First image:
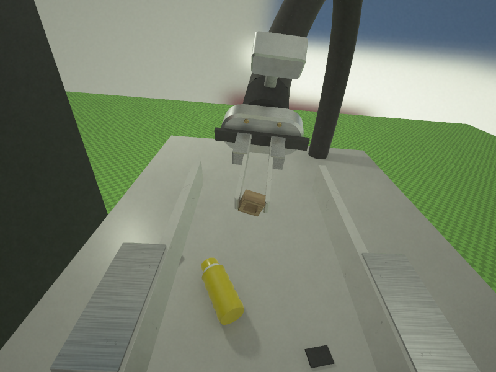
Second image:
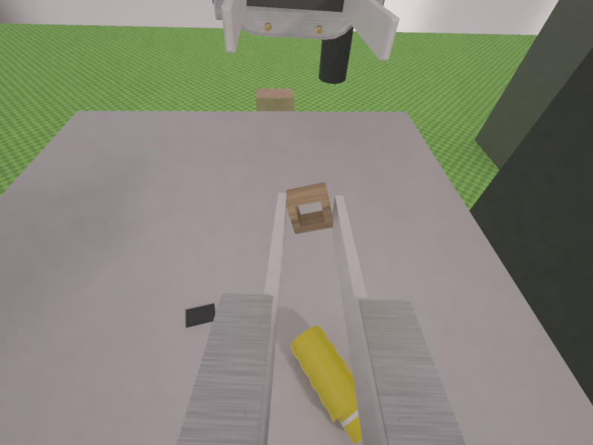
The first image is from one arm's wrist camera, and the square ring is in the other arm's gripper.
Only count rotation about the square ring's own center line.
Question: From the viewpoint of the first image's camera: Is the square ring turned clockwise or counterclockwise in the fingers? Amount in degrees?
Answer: 16 deg clockwise

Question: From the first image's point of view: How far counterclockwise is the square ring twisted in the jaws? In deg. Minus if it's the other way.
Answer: -16
